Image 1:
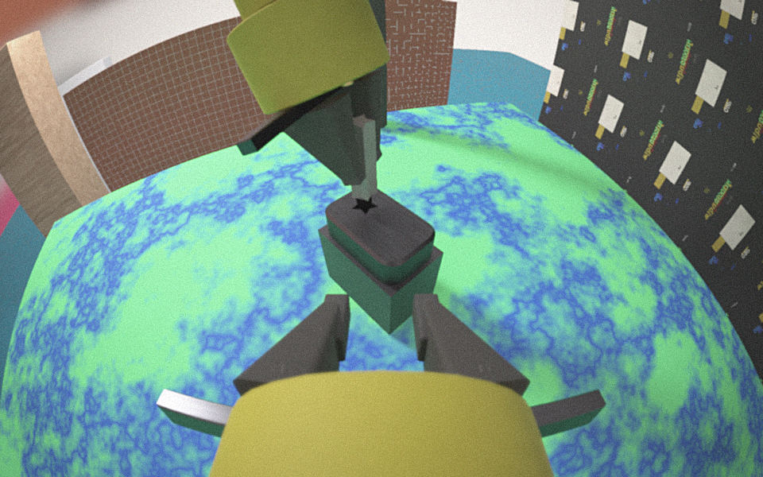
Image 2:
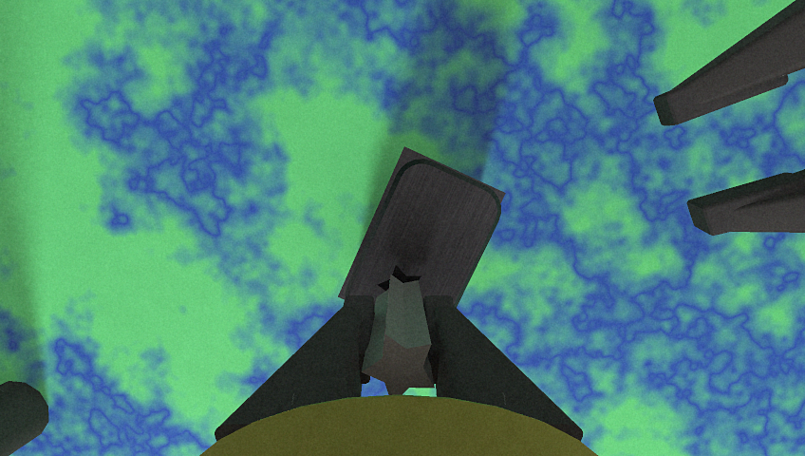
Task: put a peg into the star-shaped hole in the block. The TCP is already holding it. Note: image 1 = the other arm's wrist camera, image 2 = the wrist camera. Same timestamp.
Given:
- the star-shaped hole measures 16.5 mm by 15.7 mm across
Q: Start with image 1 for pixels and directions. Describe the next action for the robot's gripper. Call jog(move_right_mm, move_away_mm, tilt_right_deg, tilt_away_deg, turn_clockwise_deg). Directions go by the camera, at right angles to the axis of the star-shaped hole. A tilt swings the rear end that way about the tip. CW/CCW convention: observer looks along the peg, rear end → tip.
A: jog(0.0, 0.0, 1, 1, 11)
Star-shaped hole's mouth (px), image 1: (364, 204)
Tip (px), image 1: (364, 192)
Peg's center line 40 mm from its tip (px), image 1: (359, 132)
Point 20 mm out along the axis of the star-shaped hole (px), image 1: (363, 178)
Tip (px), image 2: (400, 295)
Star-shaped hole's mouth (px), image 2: (400, 287)
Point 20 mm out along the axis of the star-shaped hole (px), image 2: (399, 306)
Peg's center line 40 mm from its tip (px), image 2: (400, 353)
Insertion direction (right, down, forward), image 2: [0.02, -0.12, 0.99]
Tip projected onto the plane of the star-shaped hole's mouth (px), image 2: (400, 287)
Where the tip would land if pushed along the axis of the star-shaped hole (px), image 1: (364, 204)
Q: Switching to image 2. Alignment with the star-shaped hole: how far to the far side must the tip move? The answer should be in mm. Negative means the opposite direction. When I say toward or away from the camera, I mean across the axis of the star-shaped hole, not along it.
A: 0.0
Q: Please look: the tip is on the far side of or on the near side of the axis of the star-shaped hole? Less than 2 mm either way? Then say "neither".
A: neither
